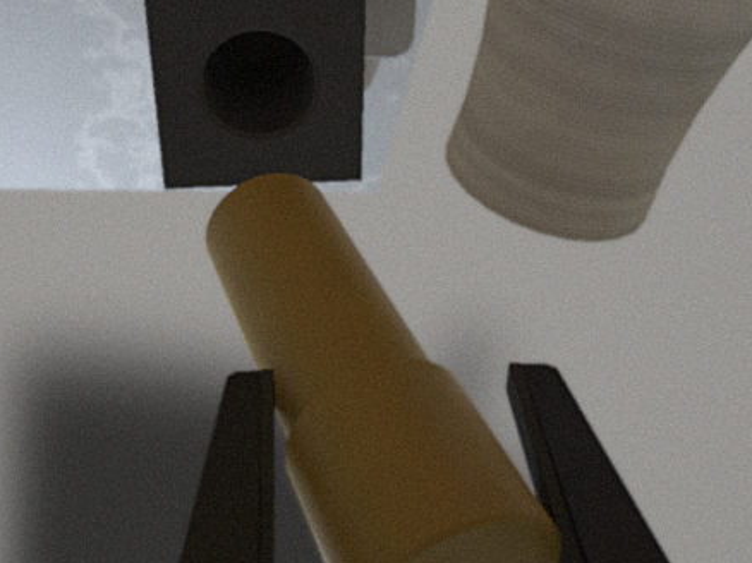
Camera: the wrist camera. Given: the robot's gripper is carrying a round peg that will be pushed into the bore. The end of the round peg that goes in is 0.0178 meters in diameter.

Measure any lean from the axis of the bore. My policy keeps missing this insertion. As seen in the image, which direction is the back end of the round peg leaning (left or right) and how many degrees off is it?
Right, 15 degrees

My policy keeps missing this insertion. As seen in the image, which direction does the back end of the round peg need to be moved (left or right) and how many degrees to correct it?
Left, 15 degrees

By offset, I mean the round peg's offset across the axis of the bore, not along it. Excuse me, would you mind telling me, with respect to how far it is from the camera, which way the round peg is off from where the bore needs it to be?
Too far from the camera
